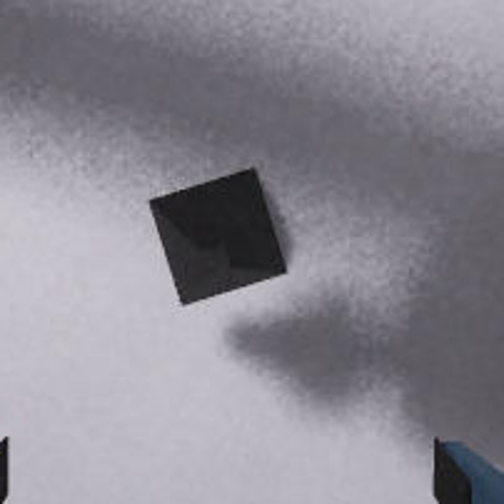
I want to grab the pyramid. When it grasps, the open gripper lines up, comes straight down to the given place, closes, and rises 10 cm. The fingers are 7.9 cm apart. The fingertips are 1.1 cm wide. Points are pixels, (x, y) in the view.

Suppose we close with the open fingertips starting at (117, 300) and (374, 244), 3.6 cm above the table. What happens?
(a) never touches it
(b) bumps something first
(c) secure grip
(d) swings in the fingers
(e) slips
c
